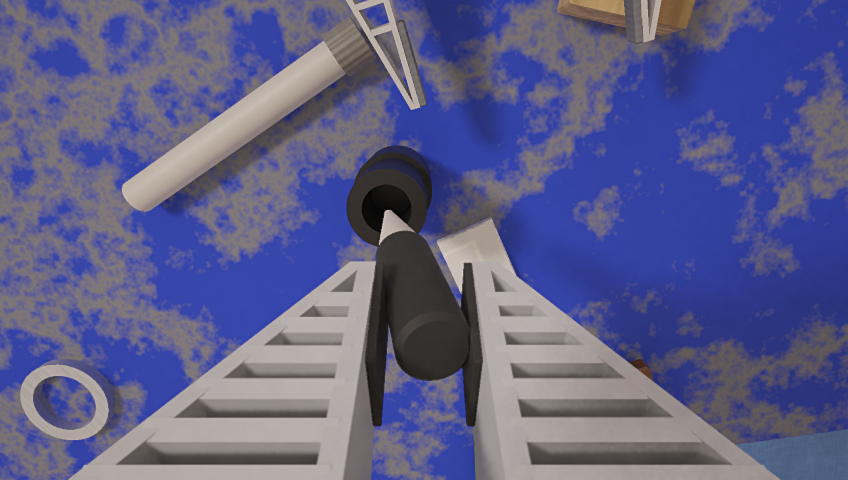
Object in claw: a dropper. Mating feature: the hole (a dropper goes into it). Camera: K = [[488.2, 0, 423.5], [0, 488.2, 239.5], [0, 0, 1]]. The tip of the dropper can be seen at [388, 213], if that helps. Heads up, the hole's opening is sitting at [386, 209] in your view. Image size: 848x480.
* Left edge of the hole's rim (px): [361, 209]
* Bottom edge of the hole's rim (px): [387, 233]
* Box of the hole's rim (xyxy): [361, 184, 411, 233]
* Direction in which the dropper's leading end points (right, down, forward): [-0.17, -0.35, 0.92]
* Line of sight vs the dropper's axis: 18.6°
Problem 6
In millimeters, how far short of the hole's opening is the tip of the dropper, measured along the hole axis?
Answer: Can't tell exactly when looking along the axis: about 6 to 22 mm. A look from the side would settle it.
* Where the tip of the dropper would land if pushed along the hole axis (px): [392, 201]
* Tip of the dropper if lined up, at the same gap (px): [381, 223]
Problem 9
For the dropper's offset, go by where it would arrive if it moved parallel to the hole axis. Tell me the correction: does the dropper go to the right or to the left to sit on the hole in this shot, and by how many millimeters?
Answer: To the left, 1.9 millimeters
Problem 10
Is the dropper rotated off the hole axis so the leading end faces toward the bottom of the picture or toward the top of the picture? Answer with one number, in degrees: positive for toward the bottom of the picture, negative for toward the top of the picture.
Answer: -5.3
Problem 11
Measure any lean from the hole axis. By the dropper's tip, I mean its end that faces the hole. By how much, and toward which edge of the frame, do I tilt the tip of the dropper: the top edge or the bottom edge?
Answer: 5.3° toward the bottom edge
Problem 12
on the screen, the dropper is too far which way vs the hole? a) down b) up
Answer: b
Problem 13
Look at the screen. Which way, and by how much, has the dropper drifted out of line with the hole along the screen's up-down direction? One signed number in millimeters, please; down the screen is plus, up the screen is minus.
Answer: -2.6 mm
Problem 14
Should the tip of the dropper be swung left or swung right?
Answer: It should be swung right.
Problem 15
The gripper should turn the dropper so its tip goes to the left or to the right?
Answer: So the tip goes to the right.
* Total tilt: 11.2°
